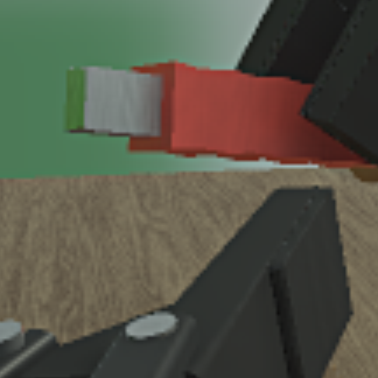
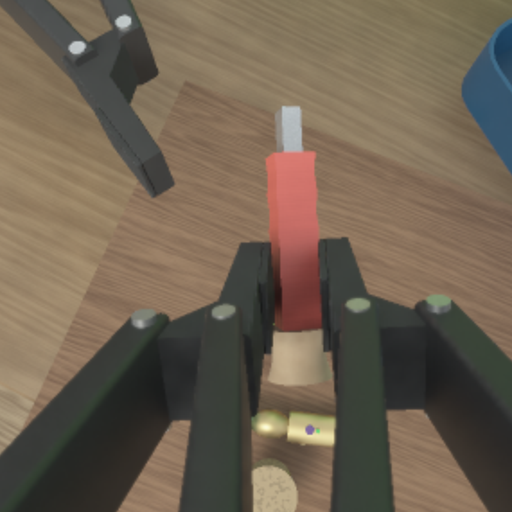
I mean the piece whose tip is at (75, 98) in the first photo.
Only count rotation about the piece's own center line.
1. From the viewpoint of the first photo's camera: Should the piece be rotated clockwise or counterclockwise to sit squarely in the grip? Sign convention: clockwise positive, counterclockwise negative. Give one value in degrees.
+14
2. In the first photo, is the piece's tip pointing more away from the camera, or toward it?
toward
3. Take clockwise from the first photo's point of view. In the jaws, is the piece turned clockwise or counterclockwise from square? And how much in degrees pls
counterclockwise, 14°
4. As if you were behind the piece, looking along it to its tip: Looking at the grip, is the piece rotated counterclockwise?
no
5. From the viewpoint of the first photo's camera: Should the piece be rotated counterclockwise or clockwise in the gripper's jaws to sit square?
clockwise
